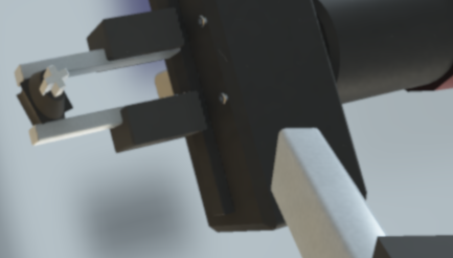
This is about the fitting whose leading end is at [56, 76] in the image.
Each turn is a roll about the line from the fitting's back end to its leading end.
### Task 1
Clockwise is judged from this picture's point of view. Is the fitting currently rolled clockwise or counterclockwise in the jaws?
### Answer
Counterclockwise

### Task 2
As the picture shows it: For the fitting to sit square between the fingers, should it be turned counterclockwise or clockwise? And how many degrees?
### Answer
15° clockwise

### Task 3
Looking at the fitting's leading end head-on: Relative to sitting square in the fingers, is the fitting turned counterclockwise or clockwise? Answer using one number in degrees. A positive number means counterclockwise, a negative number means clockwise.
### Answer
15

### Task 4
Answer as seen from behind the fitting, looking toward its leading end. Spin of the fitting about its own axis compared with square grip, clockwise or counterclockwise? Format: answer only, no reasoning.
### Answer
Clockwise
